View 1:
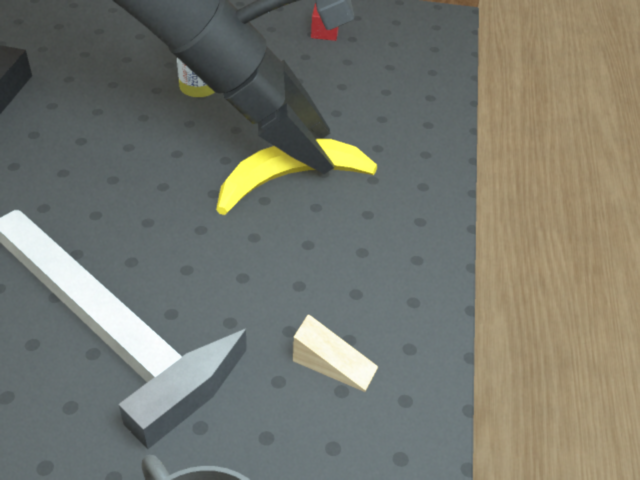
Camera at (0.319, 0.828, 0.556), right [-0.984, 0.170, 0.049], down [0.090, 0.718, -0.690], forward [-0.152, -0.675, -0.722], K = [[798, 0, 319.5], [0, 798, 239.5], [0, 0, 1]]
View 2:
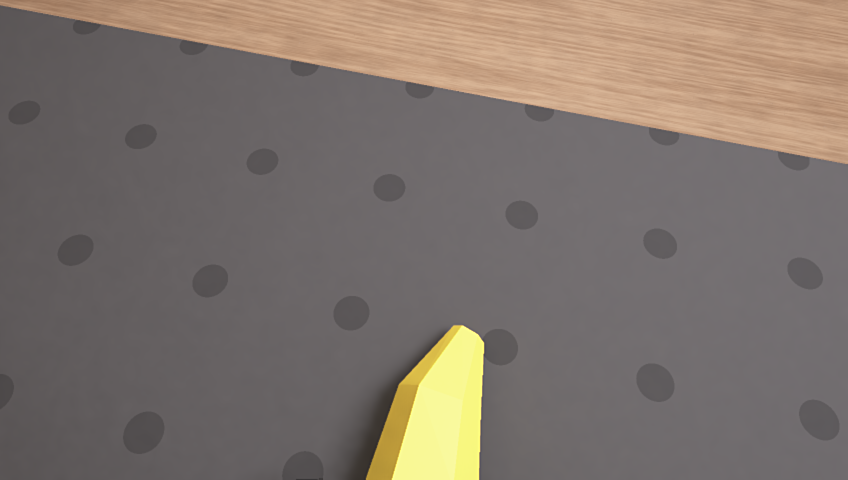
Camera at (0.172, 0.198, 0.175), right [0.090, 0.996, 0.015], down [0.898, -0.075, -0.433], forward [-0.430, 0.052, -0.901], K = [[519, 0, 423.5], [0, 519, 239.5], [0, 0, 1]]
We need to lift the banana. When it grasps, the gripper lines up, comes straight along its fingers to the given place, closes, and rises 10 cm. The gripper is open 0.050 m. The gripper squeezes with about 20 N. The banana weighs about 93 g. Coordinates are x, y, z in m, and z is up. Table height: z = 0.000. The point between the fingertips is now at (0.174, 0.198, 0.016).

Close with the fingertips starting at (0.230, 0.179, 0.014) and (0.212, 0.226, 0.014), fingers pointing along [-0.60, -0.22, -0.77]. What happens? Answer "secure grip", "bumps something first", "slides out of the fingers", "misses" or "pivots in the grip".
secure grip
